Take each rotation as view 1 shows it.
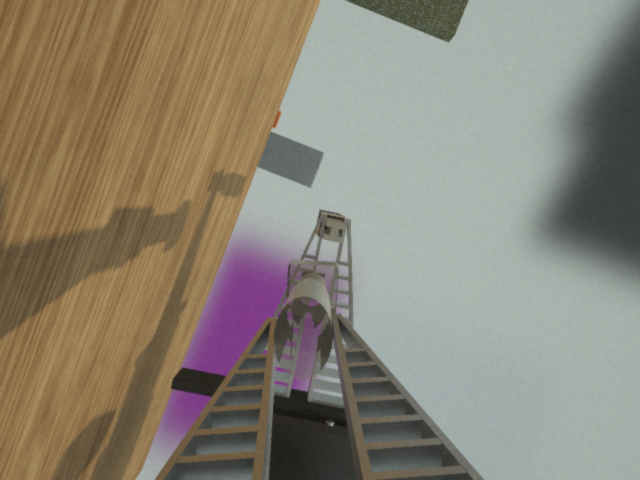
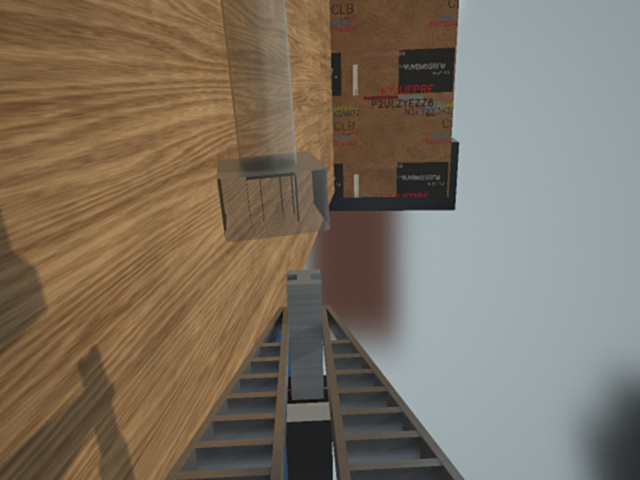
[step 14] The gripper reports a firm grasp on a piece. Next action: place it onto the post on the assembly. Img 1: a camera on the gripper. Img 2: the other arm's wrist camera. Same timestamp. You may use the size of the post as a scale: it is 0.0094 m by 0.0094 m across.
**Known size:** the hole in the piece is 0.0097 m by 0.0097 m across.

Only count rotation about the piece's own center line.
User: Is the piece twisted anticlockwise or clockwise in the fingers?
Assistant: clockwise

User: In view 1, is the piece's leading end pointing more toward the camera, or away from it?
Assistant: away
